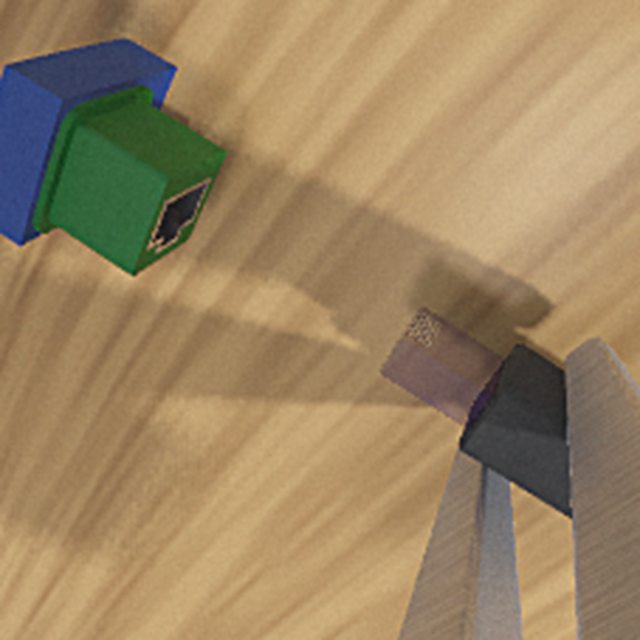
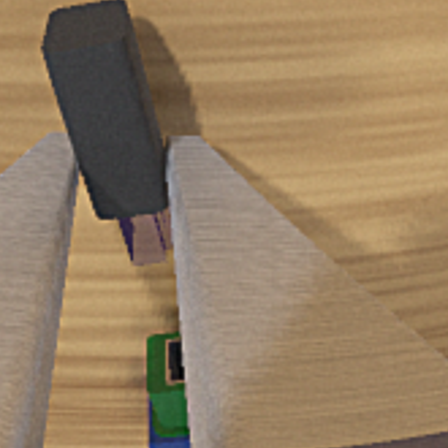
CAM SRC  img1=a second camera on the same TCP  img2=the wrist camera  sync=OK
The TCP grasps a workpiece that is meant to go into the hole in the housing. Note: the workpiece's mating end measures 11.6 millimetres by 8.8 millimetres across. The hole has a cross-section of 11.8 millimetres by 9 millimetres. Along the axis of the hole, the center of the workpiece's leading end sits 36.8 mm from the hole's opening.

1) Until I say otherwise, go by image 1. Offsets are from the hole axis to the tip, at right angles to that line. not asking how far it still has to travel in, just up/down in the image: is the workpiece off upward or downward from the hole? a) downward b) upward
b
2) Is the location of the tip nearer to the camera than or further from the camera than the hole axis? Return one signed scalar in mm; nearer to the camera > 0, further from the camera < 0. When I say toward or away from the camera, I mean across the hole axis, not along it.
-2.8
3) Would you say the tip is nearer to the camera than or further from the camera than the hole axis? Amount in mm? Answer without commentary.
further, 2.8 mm
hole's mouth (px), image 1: (180, 211)
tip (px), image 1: (400, 337)
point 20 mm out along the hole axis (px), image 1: (293, 283)
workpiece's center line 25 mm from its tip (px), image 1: (545, 429)
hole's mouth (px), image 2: (184, 359)
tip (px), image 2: (150, 244)
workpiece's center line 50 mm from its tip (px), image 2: (88, 35)
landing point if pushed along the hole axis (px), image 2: (183, 348)
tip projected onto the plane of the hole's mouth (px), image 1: (191, 205)
